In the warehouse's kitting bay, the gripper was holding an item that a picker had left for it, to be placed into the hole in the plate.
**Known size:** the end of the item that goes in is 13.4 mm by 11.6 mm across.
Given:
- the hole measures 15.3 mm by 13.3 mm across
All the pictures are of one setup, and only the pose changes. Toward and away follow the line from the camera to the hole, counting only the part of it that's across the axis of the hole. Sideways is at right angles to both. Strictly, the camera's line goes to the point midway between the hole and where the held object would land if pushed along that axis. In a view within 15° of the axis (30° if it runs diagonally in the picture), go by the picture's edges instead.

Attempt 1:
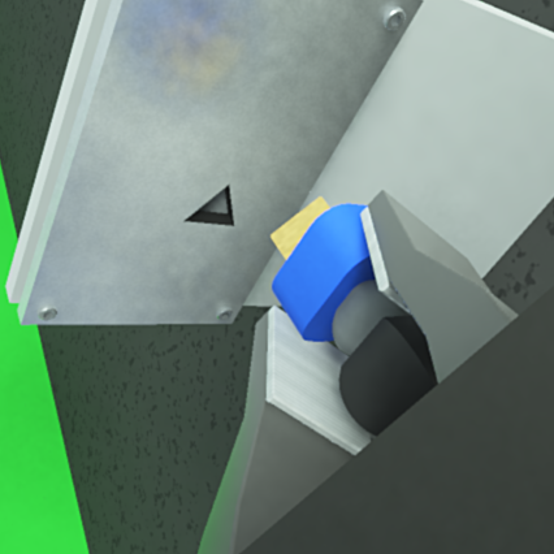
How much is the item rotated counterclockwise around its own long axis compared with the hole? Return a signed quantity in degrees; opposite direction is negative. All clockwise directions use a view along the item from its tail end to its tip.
-3
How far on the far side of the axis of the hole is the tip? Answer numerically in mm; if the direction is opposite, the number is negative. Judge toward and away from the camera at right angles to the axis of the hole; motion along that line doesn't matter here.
-16
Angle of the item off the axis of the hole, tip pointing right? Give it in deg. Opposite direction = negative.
-4
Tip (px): x=301, y=223
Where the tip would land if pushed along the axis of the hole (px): x=250, y=137

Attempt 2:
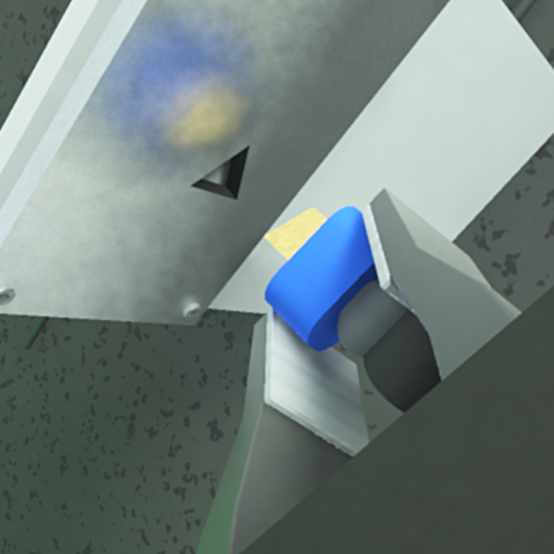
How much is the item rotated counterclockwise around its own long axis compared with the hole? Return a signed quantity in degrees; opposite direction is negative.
-18
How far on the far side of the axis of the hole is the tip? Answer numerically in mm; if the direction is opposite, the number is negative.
5
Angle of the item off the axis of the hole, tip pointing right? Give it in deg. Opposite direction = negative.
-6
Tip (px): x=287, y=233
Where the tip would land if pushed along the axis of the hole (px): x=244, y=182

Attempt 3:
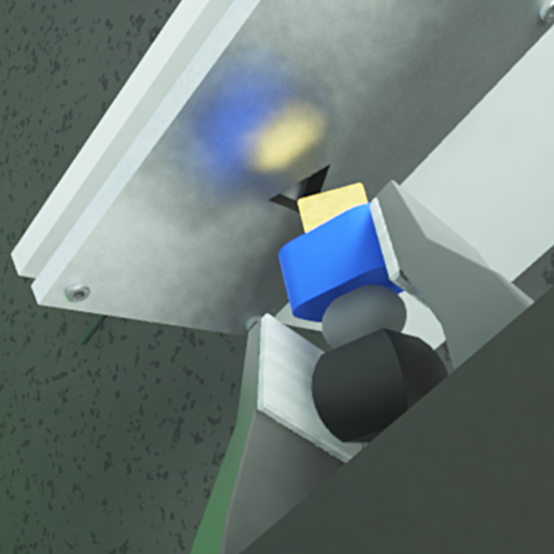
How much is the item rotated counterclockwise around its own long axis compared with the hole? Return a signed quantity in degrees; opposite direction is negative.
-1
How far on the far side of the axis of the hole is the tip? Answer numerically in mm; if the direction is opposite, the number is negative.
-2
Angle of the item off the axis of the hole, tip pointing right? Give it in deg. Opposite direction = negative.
19
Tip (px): x=331, y=199
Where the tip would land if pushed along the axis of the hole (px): x=315, y=179

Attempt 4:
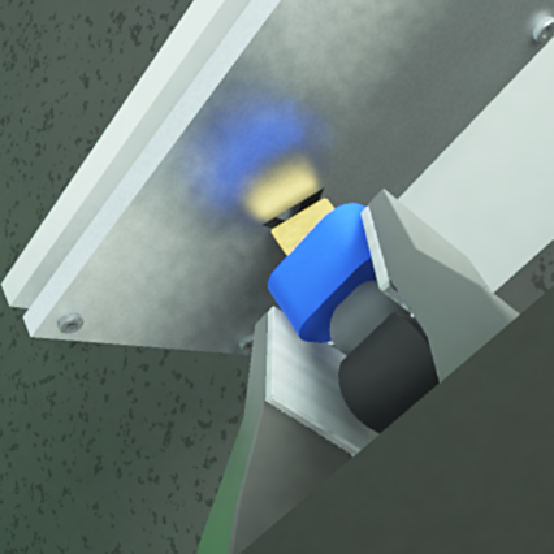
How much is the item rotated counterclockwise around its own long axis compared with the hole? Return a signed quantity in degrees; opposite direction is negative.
0
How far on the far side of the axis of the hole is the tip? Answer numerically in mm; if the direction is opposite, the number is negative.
0
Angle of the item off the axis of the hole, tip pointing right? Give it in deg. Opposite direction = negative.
0
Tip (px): x=301, y=223
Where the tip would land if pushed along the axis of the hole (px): x=297, y=217

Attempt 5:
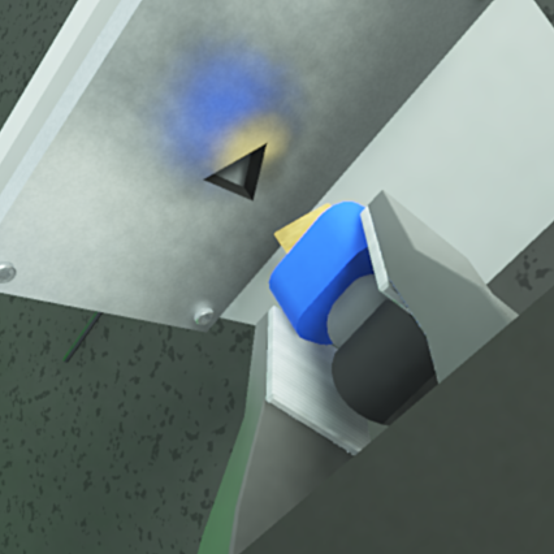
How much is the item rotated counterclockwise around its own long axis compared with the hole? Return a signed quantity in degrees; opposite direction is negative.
0
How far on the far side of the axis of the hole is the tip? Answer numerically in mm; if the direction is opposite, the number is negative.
13
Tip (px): x=305, y=229
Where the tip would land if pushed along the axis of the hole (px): x=281, y=196
